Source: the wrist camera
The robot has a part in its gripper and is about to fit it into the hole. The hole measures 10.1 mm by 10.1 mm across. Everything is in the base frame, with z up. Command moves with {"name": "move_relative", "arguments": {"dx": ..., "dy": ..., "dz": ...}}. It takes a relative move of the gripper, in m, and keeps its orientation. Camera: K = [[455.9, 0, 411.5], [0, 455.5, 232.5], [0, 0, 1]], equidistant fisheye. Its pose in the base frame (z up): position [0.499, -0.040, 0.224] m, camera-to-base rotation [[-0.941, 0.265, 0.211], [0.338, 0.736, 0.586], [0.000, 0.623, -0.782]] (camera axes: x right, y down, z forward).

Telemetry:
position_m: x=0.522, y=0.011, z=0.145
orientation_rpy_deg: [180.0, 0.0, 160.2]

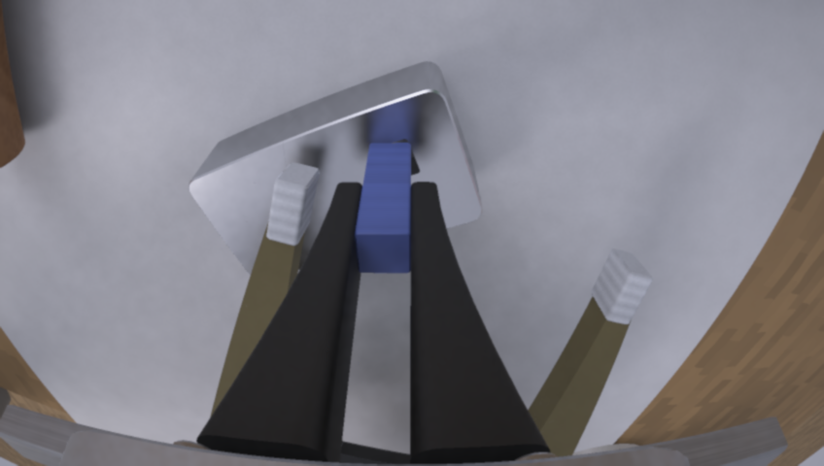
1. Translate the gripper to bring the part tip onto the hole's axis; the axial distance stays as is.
{"name": "move_relative", "arguments": {"dx": -0.001, "dy": 0.001, "dz": 0.000}}
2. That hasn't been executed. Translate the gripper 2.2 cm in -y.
{"name": "move_relative", "arguments": {"dx": 0.000, "dy": -0.022, "dz": 0.000}}
